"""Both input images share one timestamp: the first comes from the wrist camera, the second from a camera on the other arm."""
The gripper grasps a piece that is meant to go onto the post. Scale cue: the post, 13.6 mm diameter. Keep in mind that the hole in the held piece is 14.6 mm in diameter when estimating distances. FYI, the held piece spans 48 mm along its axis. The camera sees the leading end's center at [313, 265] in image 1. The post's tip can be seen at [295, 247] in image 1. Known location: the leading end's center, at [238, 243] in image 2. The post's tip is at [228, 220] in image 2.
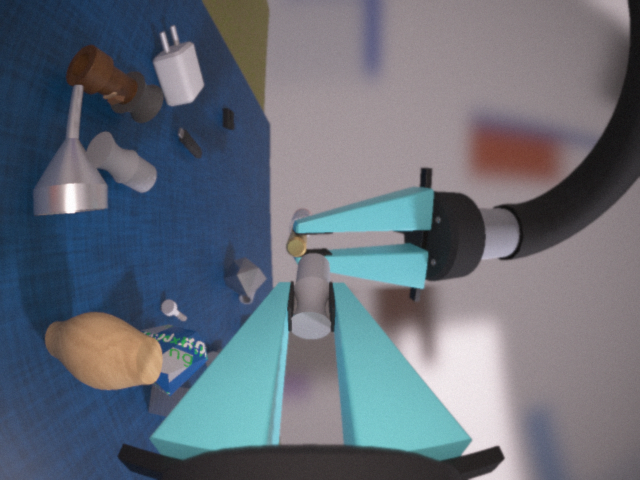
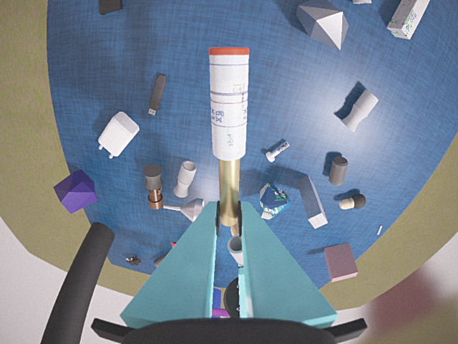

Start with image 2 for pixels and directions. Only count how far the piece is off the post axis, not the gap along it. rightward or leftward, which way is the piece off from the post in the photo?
rightward
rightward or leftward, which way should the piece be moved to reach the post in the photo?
leftward
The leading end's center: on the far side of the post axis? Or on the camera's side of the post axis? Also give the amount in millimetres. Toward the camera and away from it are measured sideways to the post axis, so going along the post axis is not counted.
camera's side, 11 mm
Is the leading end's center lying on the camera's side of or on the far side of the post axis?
camera's side
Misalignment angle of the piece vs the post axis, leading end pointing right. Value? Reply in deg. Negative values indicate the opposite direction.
-20
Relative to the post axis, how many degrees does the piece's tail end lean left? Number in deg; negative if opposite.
-20
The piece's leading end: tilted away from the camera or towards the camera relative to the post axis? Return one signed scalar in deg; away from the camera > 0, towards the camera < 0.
-3
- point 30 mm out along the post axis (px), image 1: [292, 261]
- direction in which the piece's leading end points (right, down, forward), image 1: [0.02, -0.55, 0.84]
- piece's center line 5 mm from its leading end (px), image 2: [240, 246]
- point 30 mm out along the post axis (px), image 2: [228, 242]
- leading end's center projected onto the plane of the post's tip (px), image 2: [238, 232]
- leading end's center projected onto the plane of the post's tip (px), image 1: [313, 258]
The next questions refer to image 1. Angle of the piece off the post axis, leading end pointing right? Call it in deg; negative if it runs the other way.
1
